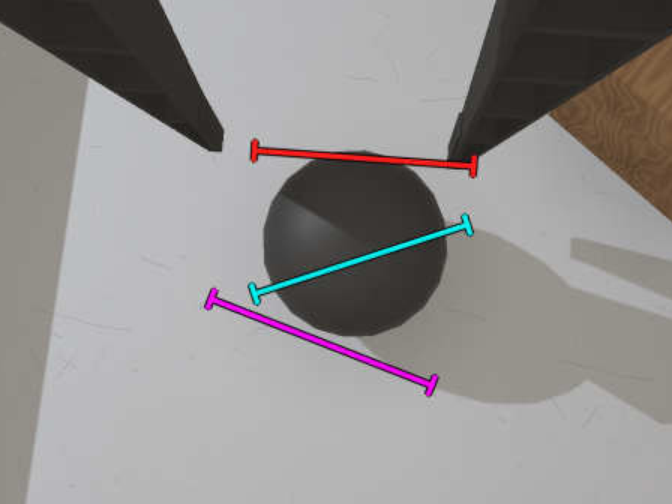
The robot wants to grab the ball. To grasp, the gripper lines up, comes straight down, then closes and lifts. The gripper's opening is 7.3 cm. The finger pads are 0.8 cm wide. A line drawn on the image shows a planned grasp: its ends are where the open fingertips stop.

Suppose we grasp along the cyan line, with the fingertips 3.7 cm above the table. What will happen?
It's held firmly, and lifts cleanly.
